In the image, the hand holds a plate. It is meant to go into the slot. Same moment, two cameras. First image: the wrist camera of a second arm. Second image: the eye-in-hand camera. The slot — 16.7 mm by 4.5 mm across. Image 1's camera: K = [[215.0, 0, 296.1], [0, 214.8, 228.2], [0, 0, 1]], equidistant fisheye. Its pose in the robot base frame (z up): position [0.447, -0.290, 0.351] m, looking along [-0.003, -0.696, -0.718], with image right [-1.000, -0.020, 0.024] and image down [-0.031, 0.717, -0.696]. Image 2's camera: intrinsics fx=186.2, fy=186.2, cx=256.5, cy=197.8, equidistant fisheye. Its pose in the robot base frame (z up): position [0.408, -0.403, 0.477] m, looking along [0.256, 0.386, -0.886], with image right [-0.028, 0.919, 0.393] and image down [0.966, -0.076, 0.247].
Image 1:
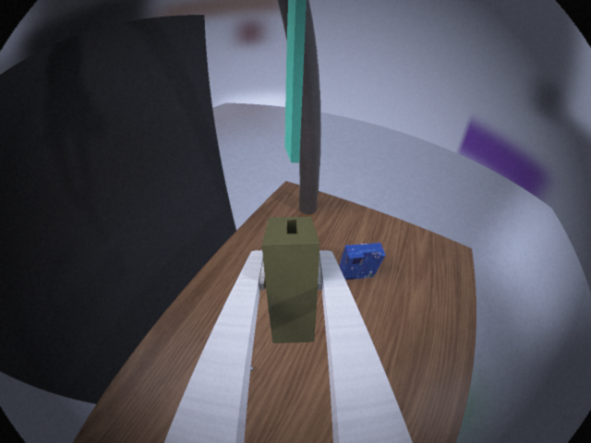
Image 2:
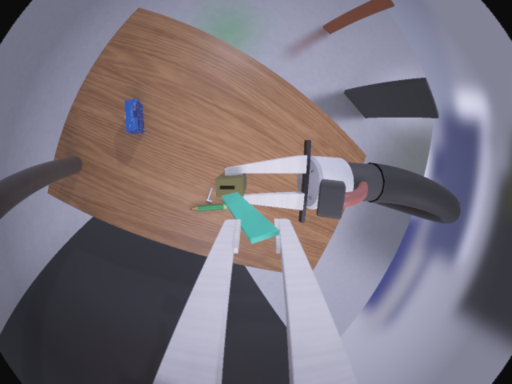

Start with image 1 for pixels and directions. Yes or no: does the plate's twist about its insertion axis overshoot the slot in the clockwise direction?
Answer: No
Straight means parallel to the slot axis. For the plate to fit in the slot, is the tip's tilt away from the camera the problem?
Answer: Yes
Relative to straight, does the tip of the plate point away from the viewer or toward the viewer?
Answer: away
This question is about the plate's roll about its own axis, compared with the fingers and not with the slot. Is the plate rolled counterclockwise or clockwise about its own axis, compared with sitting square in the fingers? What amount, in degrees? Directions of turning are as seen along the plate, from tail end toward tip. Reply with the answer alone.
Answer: Counterclockwise, 8°
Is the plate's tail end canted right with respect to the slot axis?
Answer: Yes
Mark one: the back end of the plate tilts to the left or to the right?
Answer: right
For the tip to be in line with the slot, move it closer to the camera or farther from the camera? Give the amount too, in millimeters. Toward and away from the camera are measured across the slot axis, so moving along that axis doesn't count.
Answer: Farther, 8 mm
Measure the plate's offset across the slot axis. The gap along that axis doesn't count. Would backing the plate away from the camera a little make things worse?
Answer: No
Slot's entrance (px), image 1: (292, 226)
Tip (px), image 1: (291, 154)
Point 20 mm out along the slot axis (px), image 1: (291, 180)
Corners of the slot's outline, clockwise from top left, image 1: (286, 219), (296, 219), (298, 233), (286, 233)
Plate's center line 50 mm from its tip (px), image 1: (295, 13)
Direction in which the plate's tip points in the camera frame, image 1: [-0.03, 0.74, 0.67]
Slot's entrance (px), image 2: (227, 187)
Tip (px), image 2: (229, 195)
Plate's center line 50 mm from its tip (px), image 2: (244, 212)
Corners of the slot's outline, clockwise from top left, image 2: (219, 185), (234, 185), (234, 189), (219, 189)
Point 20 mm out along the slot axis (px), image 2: (223, 192)
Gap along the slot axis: 31 mm
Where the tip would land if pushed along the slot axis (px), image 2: (234, 187)
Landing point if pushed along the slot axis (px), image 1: (292, 233)
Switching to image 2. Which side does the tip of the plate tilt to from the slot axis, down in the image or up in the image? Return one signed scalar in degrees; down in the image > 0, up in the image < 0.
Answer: 2
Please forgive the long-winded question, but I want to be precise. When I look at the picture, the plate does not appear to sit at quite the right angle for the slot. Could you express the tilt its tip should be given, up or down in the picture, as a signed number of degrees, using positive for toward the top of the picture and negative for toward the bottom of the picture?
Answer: +2°
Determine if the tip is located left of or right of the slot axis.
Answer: Right
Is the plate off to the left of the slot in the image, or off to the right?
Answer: It's off to the right.
